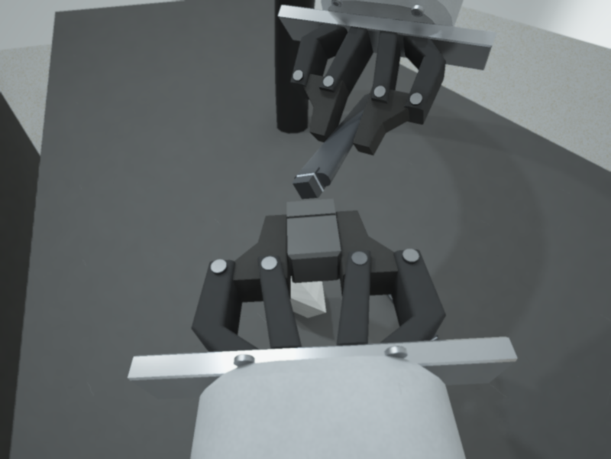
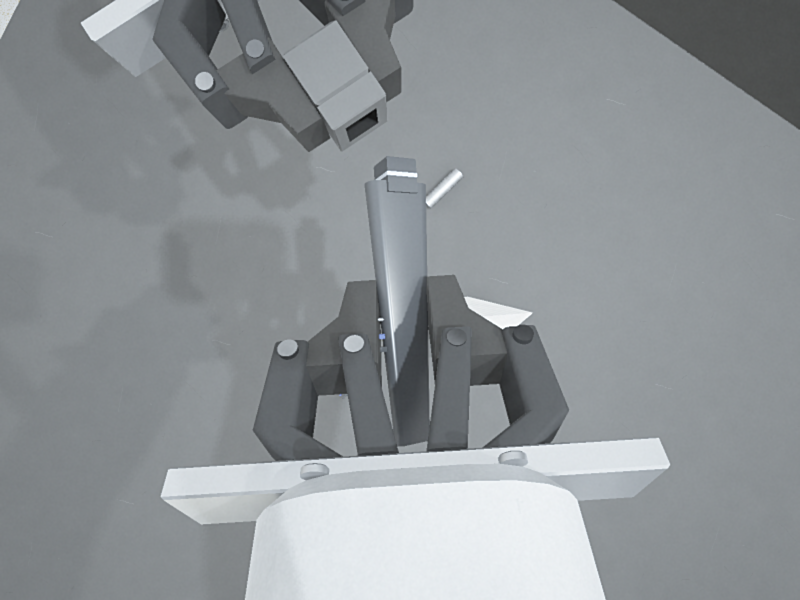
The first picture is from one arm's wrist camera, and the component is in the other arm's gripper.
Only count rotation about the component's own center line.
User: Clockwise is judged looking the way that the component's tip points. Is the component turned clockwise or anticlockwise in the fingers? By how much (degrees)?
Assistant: Clockwise, 27°
